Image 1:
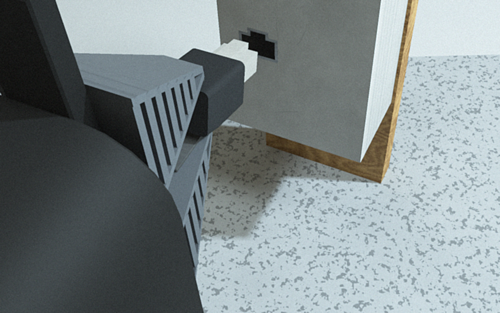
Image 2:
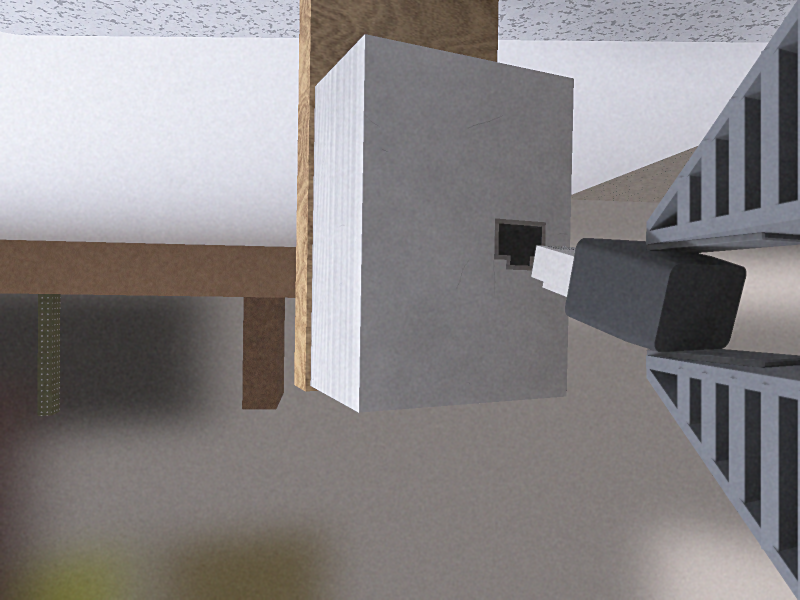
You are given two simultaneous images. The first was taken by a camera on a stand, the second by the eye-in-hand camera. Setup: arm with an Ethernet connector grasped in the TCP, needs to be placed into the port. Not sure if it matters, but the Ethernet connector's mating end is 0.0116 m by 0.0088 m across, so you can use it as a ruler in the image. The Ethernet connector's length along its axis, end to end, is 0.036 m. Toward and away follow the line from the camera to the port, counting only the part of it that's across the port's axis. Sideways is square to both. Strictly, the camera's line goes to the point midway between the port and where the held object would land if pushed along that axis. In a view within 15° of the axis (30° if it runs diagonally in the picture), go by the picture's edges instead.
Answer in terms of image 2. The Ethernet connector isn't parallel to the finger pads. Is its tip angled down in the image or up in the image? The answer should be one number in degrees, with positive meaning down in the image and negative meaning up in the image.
-15

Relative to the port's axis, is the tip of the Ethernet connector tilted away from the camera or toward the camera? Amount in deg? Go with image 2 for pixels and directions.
2 deg away

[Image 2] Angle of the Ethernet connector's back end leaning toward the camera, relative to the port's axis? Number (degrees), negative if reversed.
2

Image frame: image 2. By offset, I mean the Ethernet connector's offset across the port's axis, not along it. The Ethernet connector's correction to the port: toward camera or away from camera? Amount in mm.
Away from camera, 0.9 mm.

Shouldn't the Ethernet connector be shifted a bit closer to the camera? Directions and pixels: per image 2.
No

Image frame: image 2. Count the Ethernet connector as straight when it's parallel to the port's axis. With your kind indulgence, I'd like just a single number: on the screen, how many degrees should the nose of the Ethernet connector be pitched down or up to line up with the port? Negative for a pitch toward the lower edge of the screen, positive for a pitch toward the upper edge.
-14°

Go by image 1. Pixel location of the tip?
(240, 56)

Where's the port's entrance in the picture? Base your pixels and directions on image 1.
(258, 46)

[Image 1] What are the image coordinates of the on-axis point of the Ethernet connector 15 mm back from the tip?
(217, 76)

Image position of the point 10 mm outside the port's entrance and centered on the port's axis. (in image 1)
(244, 64)

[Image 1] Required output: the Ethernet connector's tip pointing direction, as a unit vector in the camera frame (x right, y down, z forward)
[0.44, -0.50, 0.75]

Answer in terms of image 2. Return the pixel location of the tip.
(555, 261)

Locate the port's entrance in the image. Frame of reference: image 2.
(520, 240)

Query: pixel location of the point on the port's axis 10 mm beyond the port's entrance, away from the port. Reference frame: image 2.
(548, 237)

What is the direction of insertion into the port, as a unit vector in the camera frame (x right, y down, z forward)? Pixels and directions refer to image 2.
[-0.42, -0.02, 0.91]

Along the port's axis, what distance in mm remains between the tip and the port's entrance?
12.8 mm

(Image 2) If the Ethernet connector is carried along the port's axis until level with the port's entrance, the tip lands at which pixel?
(518, 263)

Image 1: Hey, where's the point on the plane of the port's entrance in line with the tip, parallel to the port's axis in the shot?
(258, 33)
